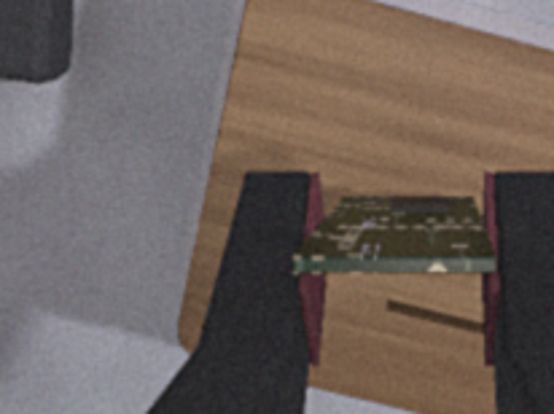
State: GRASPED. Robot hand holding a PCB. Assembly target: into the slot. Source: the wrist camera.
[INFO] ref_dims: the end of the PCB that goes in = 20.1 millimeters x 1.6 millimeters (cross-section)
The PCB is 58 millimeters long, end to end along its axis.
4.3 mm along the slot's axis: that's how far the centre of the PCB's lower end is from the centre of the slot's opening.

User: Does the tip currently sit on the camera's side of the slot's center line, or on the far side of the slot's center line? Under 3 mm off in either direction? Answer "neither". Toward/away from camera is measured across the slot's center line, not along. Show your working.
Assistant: Tip at (408, 200), slot at (446, 319)
Gap along the axis ≈ 4.3 mm
Pushed straight in, it lands at (409, 195)
Its miss has a component of 122.9 px towards the camera
Scale that way ≈ 5.9 px/mm
Offset = 122.9 / 5.9 = 20.8 mm
Final answer: Camera's side
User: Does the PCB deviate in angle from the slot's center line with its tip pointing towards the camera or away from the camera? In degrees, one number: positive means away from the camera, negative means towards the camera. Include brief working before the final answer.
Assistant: Tip at (408, 200)
50 mm back along its center line: (397, 251)
If it were straight, that would be at (394, 299)
The difference has a component of 47.4 px towards the camera
At about 8.93 px/mm, that's 47.4 / 8.93 = 5.3 mm
Its back end leans asin(5.3 / 50) = 6° that way, so its tip points away from the camera
Final answer: +6
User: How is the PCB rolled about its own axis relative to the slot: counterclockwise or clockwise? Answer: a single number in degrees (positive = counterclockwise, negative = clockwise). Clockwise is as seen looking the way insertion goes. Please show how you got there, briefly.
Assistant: Across its tip, its midline runs from (344, 200) to (473, 200)
Matched to the slot, that would run from (346, 184) to (470, 217)
So it's rolled about 15° counterclockwise
Final answer: +15
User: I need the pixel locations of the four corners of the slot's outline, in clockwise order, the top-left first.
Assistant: (387, 298), (507, 329), (504, 340), (384, 309)
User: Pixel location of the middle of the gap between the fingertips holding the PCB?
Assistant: (403, 212)
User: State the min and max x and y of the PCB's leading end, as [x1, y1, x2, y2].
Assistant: [344, 195, 473, 206]
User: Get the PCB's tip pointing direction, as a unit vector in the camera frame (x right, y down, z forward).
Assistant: [0.00, -0.17, 0.99]
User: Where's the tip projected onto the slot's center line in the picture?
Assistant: (446, 328)
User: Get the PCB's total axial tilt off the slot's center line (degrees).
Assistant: 6 deg
